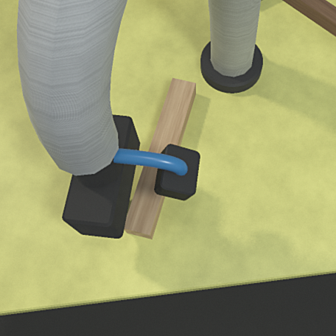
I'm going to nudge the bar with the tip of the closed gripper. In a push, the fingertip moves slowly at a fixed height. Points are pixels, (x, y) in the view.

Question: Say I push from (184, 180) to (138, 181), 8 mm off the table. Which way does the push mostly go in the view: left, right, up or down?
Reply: left

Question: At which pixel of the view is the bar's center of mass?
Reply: (162, 154)

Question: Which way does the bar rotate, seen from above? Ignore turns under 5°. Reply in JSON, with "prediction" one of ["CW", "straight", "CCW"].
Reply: {"prediction": "CW"}
